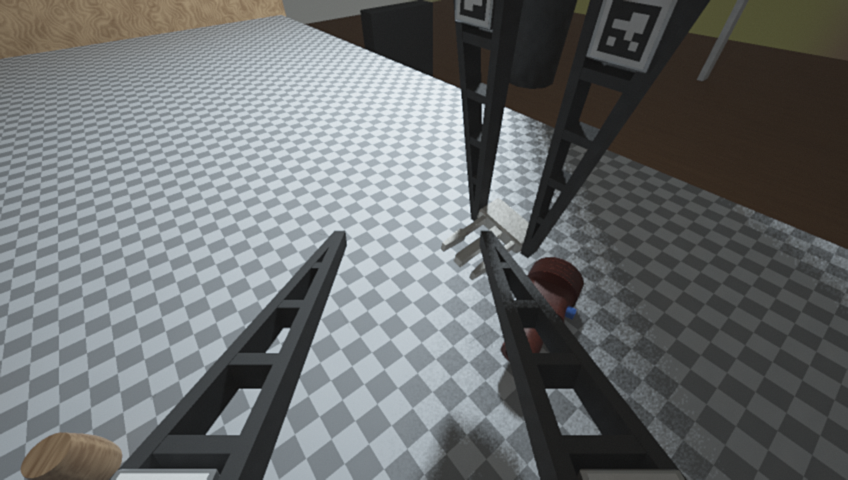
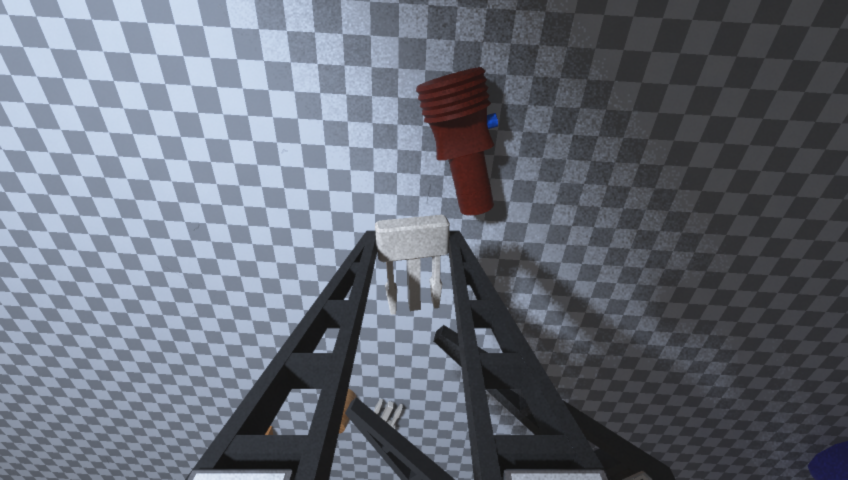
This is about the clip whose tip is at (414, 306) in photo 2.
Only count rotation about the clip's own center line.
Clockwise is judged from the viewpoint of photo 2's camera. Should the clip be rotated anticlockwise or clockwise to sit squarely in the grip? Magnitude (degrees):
11° clockwise
